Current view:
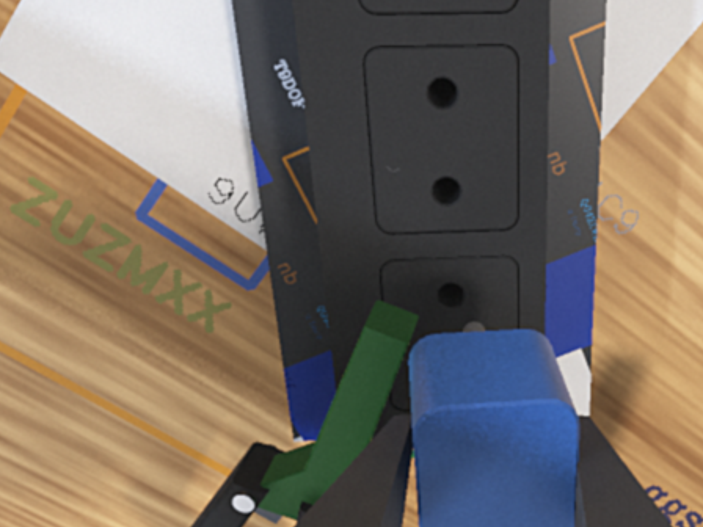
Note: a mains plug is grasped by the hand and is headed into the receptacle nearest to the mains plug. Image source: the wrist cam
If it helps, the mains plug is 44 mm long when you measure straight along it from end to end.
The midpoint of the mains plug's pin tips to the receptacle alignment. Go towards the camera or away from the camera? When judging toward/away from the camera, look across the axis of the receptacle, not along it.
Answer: Towards
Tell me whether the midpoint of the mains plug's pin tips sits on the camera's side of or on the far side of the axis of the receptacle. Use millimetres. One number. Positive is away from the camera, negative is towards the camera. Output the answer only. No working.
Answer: 1.6
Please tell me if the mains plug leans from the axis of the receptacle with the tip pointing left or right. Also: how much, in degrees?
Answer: Left, 2 degrees
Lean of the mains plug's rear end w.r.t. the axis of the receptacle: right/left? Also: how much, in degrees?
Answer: Right, 2 degrees
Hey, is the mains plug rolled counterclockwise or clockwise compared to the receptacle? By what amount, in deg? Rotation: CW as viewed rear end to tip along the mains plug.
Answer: 0 degrees
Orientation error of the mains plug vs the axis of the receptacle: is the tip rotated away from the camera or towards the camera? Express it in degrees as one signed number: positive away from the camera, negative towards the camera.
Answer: 1
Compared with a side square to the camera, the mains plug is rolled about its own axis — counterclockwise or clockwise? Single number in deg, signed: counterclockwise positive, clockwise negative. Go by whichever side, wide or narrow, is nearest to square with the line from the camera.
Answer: -8
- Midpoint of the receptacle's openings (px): (452, 336)
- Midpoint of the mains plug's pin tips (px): (475, 373)
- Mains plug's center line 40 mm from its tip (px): (495, 481)
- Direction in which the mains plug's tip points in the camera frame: [-0.13, -0.46, 0.88]
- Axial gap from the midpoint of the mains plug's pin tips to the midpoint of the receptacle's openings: 15.1 mm
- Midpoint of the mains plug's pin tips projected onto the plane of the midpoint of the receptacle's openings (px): (470, 341)
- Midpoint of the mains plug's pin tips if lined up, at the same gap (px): (455, 368)
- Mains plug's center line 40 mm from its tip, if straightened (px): (489, 487)
